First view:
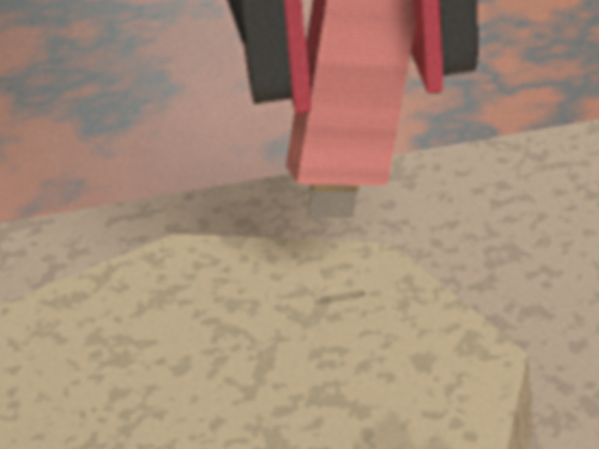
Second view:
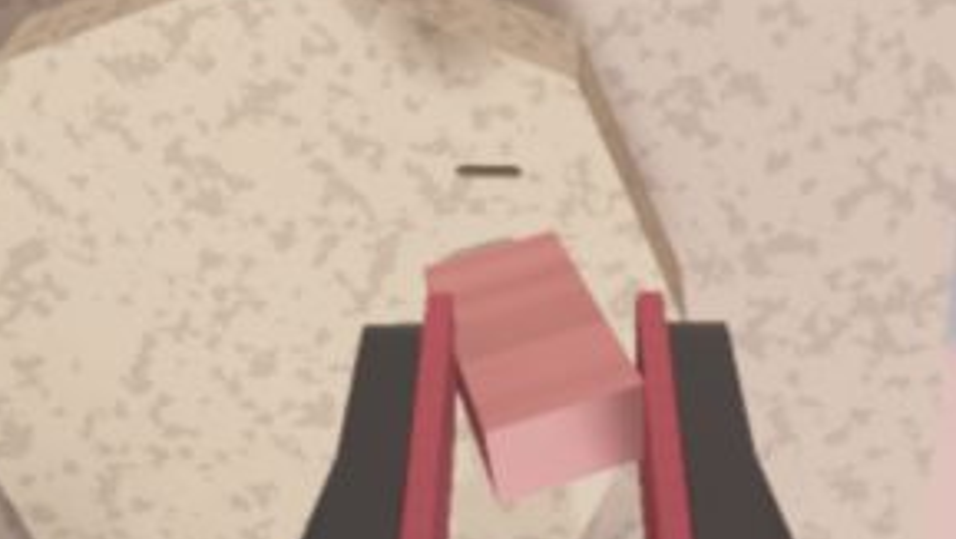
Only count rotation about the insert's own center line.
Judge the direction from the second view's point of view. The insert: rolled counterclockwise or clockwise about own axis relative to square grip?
counterclockwise

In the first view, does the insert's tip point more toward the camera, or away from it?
away

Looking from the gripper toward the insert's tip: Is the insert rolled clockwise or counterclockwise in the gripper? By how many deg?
9 degrees counterclockwise
